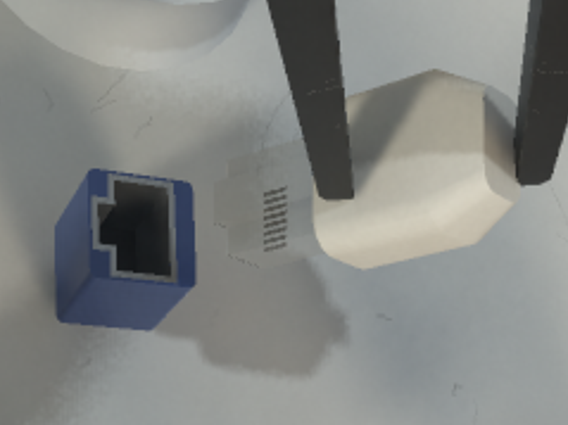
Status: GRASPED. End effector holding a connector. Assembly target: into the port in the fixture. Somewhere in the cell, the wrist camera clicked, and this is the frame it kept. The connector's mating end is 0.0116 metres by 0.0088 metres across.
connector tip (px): (243, 215)
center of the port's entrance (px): (142, 228)
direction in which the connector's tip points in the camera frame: [-0.81, 0.07, 0.58]
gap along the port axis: 15 mm
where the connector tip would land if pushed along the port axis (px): (204, 258)
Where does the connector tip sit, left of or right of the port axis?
right
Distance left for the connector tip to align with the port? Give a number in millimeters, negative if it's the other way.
+8
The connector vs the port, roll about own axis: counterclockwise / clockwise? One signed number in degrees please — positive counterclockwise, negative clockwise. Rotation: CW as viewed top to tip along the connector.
0.0
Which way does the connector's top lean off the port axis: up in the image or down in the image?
down
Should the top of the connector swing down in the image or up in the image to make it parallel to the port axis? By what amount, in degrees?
2.3° up
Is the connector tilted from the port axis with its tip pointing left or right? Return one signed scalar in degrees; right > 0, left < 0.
-28.2
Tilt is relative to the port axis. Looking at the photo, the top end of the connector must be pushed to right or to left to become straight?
left
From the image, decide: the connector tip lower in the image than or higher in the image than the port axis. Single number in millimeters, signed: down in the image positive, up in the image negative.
+2
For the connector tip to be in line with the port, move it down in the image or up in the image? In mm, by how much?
2 mm up
